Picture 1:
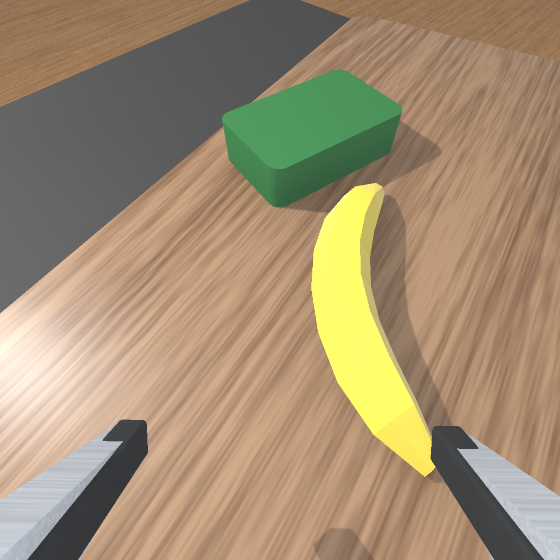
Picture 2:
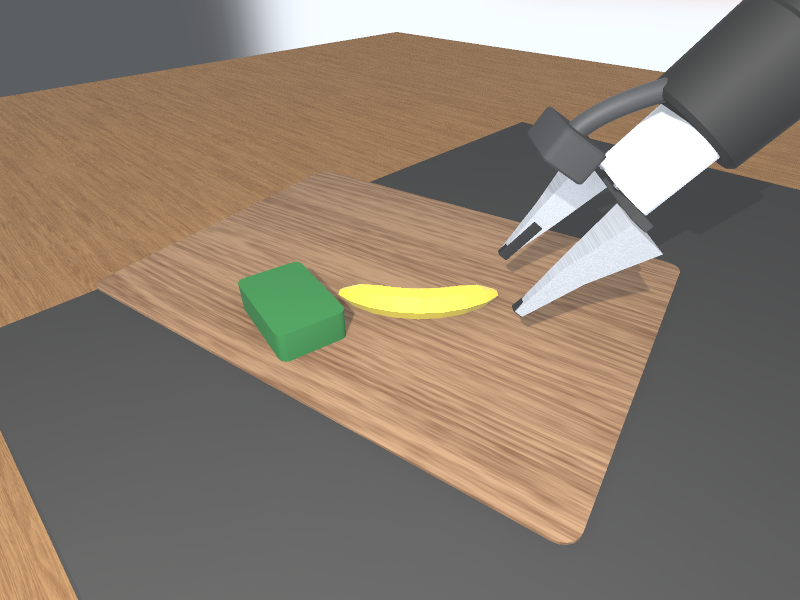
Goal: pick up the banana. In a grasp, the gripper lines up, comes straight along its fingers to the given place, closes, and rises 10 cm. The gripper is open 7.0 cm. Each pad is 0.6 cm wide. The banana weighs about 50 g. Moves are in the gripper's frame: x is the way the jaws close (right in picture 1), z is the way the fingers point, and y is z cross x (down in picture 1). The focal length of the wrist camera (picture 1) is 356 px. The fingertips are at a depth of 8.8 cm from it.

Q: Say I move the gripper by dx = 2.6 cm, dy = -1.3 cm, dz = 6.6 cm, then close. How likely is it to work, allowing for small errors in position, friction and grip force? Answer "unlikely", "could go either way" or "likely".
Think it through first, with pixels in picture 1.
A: Open fingertips: (267, 323) and (432, 325)
Their height above the table: 1.0 cm
Way in: clear.
The fingers overlap it by 1.9 cm from their tips.
Width at the pads: 2.8 cm
Once gripped, the pads press on it about 15° from head-on.
Weight: about 50 g
Center of mass: (355, 289)
The pads can hold that.
Answer: likely

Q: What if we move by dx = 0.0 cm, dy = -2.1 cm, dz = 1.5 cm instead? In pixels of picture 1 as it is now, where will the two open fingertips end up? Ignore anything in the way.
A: (164, 339) and (412, 342)

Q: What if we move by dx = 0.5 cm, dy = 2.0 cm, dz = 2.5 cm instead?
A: (196, 450) and (413, 455)

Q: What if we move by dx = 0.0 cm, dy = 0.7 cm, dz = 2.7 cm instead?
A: (181, 410) and (396, 414)

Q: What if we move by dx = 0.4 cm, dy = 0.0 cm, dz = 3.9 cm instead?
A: (200, 374) and (397, 378)
